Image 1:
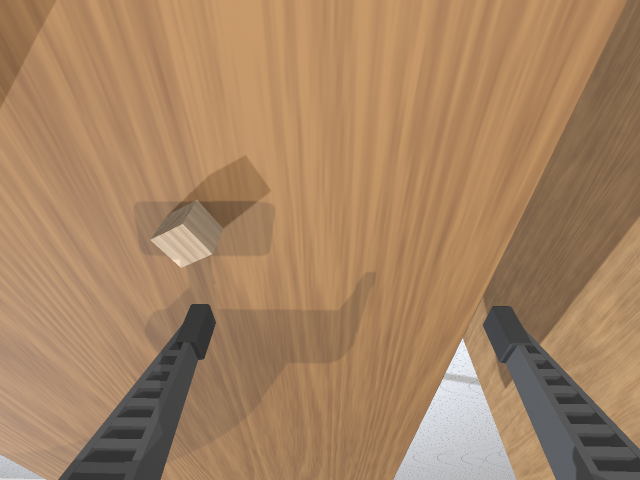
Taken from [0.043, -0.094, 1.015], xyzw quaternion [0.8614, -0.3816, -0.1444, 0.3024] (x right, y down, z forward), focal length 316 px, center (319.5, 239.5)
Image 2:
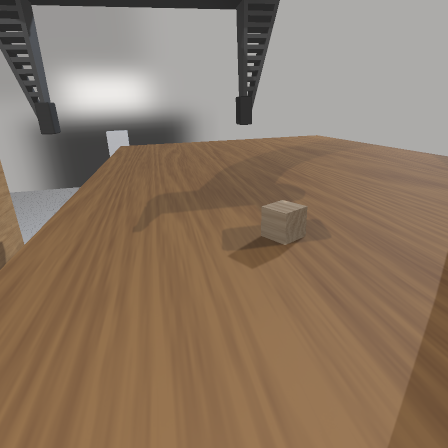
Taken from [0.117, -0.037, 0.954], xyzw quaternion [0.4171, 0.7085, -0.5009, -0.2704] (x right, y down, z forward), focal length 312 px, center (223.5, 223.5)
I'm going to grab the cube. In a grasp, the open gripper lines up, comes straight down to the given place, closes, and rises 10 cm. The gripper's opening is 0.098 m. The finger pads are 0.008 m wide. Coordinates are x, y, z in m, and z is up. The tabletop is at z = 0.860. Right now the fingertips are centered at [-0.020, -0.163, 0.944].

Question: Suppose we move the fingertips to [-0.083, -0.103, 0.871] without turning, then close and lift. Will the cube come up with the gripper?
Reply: No.

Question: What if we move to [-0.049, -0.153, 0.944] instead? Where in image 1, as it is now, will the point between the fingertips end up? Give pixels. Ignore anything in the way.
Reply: [277, 337]

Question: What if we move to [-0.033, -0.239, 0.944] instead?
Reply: [440, 395]

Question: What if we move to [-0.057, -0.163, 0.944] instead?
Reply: [285, 355]

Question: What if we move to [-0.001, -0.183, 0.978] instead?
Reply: [454, 417]

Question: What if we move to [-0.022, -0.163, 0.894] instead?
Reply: [339, 233]

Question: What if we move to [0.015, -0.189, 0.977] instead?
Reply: [520, 400]

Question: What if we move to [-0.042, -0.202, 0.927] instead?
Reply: [369, 343]
